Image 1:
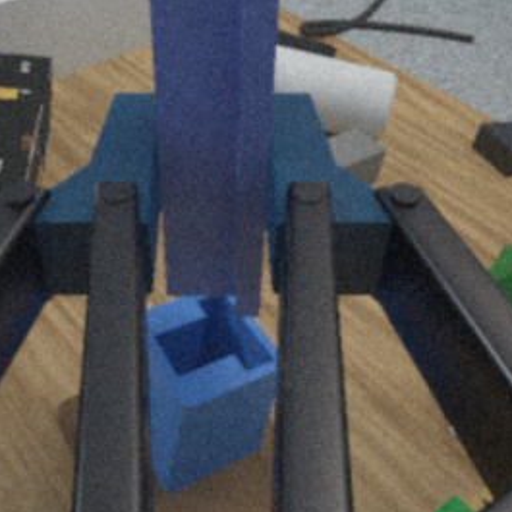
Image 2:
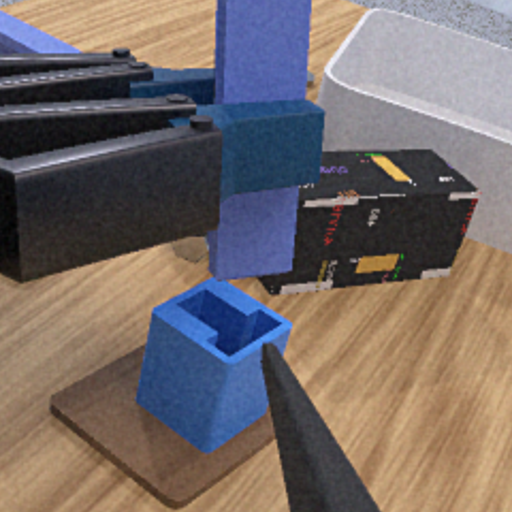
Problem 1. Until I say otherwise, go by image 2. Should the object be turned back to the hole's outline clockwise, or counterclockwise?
counterclockwise
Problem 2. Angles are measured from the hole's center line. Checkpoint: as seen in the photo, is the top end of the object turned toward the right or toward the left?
left
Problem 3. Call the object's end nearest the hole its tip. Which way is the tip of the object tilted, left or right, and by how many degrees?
Right, 9.1 degrees
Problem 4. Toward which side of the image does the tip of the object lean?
Right
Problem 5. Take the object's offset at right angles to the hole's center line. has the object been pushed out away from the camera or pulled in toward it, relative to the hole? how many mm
pushed out away from the camera, 1.9 mm
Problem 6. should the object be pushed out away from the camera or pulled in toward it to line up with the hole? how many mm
pulled in toward the camera, 1.9 mm
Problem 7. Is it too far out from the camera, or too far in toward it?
Too far out from the camera, 1.9 mm.
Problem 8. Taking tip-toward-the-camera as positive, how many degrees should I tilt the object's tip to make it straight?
-5.1 degrees
